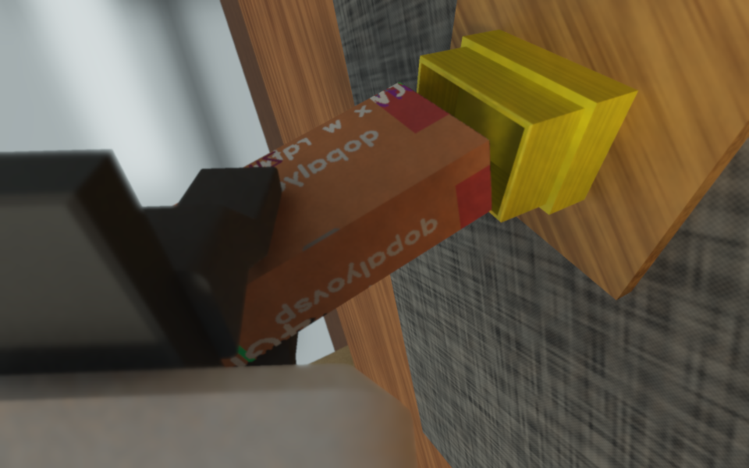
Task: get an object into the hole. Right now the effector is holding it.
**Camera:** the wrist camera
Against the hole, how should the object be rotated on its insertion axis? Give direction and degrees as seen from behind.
Clockwise 2°
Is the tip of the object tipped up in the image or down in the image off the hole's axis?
up
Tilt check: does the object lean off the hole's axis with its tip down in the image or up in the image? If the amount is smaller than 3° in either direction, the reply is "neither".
up
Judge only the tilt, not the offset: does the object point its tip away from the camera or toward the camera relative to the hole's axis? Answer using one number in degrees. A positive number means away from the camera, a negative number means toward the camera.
-10
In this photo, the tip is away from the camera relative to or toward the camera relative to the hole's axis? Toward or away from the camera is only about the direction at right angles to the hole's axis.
away
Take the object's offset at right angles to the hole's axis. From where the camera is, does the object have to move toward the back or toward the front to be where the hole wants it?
front
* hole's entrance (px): [458, 136]
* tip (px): [446, 142]
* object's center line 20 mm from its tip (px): [378, 182]
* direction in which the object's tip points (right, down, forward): [0.84, -0.51, 0.16]
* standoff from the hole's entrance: 3 mm
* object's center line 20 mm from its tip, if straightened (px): [375, 163]
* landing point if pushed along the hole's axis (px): [455, 139]
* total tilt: 16°
